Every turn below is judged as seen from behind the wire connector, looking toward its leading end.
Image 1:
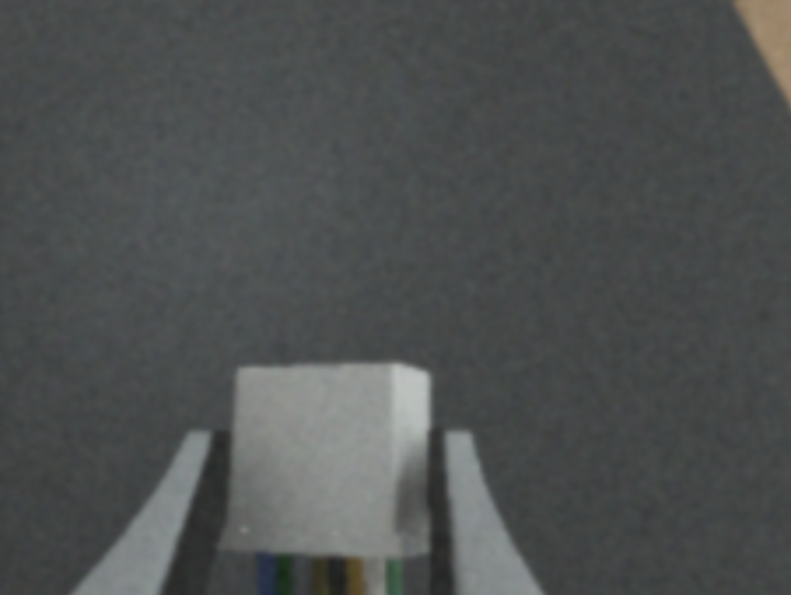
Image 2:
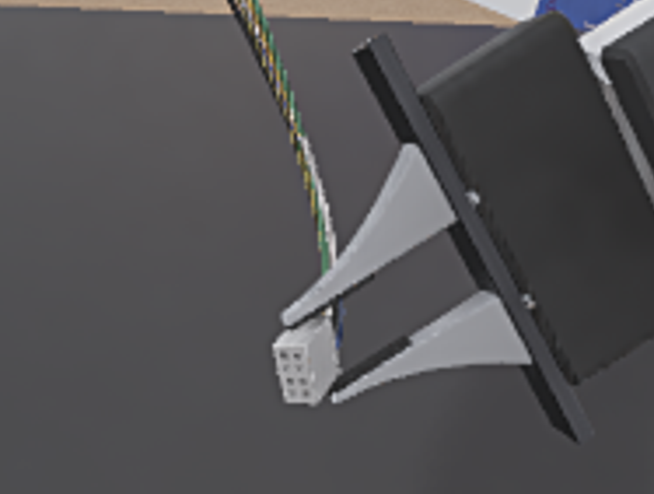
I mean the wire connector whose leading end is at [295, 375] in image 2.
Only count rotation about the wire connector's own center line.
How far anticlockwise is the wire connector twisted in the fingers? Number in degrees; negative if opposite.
21
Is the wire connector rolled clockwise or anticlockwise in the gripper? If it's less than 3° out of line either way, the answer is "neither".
anticlockwise
